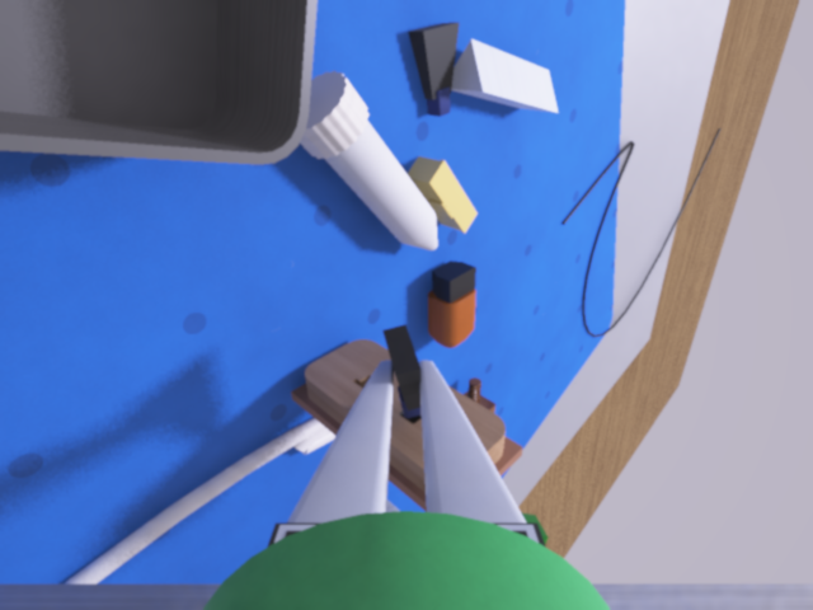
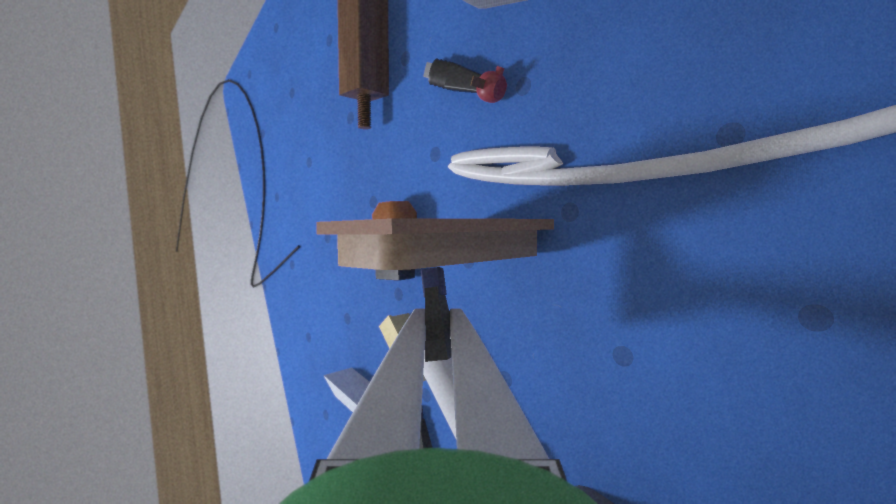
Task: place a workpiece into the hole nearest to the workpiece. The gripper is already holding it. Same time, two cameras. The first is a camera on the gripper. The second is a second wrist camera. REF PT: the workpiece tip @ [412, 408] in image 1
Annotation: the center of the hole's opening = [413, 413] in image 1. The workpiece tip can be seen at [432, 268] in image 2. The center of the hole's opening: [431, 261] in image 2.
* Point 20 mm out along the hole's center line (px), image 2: [432, 317]
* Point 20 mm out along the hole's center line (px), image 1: [412, 369]
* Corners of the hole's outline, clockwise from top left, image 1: [397, 413], [412, 403], [428, 413], [413, 424]
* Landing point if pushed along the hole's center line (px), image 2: [431, 261]
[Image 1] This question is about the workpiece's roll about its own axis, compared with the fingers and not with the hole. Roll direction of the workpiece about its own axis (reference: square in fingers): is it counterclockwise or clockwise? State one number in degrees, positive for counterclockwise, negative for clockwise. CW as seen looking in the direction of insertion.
13
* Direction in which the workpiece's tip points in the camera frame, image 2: [-0.13, -0.99, 0.12]
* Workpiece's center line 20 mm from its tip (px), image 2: [439, 324]
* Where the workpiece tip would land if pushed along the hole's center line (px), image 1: [412, 413]
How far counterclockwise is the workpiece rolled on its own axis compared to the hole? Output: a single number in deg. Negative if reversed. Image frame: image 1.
-33
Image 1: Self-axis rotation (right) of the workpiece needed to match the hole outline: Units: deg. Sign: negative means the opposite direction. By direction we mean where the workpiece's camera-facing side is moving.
33
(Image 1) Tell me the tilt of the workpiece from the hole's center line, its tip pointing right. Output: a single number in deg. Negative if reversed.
6
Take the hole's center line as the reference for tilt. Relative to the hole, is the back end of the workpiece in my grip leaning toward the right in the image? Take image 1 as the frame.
No
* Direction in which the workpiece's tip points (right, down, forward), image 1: [0.13, 0.74, 0.66]
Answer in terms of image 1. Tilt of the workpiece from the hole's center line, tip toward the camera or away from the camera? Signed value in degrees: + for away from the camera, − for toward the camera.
10
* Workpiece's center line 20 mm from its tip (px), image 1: [405, 371]
